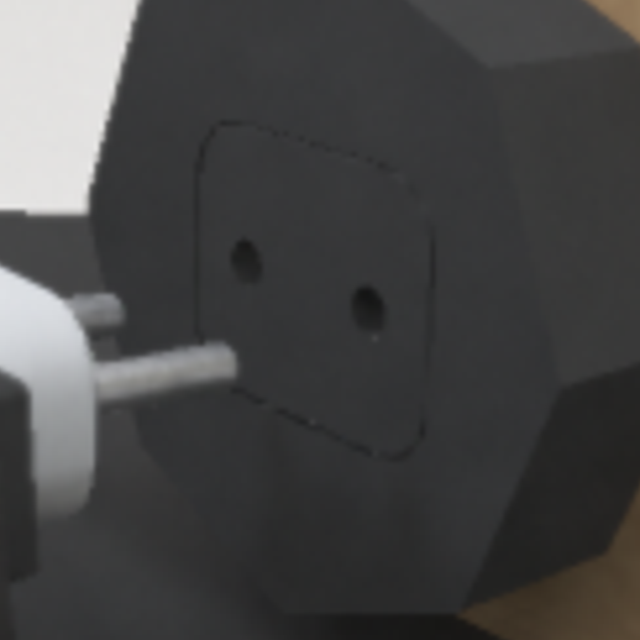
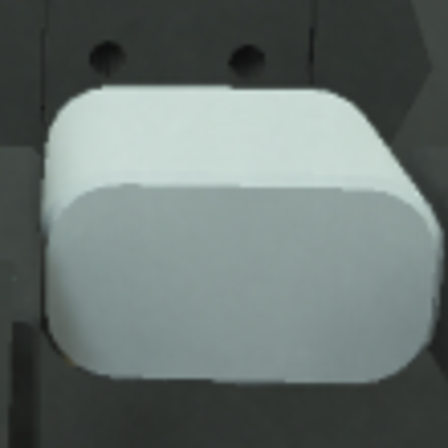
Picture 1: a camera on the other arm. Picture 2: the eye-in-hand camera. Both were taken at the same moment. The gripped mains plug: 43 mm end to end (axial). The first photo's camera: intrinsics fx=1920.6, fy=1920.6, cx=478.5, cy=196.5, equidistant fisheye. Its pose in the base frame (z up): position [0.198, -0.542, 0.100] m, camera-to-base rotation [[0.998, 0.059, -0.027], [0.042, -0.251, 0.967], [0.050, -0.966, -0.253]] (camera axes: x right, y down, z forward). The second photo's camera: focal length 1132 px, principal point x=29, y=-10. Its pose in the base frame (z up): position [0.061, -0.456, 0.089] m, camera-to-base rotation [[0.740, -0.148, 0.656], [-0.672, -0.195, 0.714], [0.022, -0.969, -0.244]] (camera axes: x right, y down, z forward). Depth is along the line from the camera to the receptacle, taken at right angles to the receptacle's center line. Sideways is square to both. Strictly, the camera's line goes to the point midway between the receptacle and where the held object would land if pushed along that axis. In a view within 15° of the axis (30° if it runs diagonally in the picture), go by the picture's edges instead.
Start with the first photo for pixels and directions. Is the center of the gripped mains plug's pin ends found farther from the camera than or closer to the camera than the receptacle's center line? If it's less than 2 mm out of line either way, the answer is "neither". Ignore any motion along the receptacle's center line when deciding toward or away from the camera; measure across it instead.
neither

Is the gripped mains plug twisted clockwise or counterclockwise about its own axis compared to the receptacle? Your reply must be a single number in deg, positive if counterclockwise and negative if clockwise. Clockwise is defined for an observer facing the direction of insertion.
1

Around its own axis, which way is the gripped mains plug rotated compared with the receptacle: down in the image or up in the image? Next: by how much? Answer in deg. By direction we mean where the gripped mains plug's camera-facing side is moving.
1° up

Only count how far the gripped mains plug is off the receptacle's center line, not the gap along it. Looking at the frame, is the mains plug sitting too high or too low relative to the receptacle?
Too low

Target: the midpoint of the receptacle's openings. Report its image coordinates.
x=305, y=286

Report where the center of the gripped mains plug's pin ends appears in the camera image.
x=168, y=338

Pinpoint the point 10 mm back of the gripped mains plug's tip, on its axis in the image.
x=78, y=355

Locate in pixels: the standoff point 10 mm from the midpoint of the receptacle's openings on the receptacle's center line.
x=225, y=304

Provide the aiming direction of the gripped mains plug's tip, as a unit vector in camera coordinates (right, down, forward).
[0.74, -0.11, 0.67]

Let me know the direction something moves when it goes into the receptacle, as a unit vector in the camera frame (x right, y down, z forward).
[0.71, -0.14, 0.69]

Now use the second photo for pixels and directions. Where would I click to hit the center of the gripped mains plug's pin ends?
x=192, y=118

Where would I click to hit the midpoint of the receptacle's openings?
x=177, y=60

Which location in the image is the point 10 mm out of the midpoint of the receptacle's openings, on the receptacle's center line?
x=186, y=84

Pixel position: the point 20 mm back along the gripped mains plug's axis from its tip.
x=209, y=181

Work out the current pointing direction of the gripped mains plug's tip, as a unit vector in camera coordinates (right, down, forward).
[0.05, -0.22, 0.97]

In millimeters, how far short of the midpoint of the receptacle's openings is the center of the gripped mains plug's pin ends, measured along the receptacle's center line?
16.7 mm

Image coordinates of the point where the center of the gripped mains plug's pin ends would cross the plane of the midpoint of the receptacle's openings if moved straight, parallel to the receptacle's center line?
x=177, y=75

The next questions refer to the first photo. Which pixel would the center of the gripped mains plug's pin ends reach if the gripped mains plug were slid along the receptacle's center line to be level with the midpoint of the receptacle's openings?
x=305, y=306
